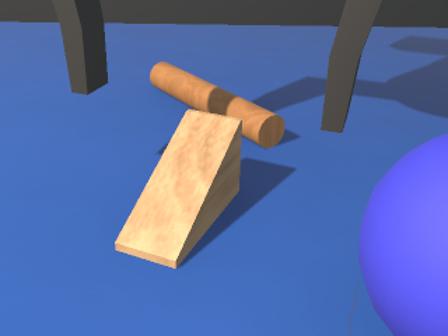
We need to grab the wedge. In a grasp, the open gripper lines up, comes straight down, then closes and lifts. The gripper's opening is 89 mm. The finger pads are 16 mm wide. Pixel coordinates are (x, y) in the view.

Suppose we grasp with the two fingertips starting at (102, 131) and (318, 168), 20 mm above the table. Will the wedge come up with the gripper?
Yes
